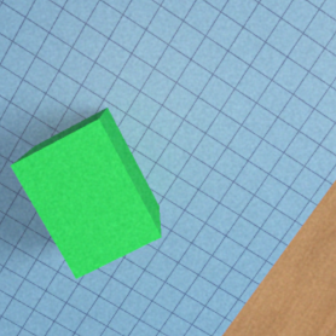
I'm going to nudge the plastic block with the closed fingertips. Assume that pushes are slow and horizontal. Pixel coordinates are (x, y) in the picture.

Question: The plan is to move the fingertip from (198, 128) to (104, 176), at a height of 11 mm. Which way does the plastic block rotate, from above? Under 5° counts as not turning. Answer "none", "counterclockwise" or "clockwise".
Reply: none
